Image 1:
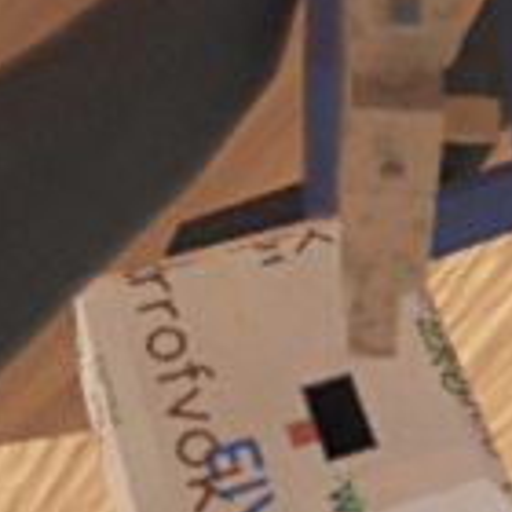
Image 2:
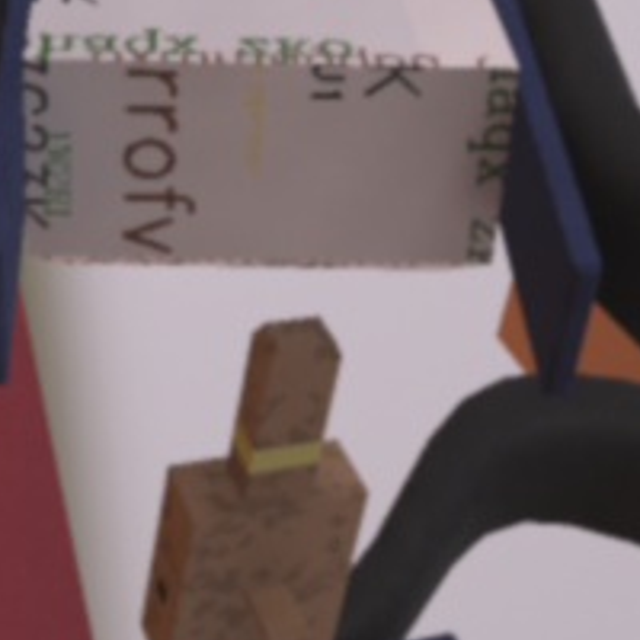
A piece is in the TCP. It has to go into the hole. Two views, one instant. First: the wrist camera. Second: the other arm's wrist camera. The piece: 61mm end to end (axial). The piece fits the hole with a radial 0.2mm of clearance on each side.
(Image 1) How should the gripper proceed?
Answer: Swing the piece's rear end 2° to the right and 6° toward the viewer, pivoting on its tip. Twist it 19° anticlockwise, as seen from its rear end. Move the piece 1.3 mm to the left and 0.7 mm toward the viewer. Then slide it straight in.

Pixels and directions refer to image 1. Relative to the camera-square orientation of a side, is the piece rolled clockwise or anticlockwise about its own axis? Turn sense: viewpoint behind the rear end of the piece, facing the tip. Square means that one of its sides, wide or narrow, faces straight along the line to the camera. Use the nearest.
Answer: anticlockwise
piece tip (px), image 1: (369, 331)
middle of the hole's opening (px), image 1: (338, 416)
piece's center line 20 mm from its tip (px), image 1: (385, 134)
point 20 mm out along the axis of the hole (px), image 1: (359, 265)
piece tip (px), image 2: (299, 331)
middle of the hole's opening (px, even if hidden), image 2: (307, 185)
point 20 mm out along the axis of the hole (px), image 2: (290, 415)
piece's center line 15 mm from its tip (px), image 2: (265, 494)
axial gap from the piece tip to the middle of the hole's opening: 11.1 mm
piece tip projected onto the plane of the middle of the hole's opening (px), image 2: (309, 198)
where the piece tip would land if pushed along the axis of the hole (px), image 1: (357, 411)

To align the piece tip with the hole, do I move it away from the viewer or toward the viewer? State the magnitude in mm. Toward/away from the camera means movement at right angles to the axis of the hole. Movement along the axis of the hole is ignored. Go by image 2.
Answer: 1.5 mm away

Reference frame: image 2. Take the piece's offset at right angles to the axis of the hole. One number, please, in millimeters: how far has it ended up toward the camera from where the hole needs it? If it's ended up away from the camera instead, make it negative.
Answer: +1.5 mm
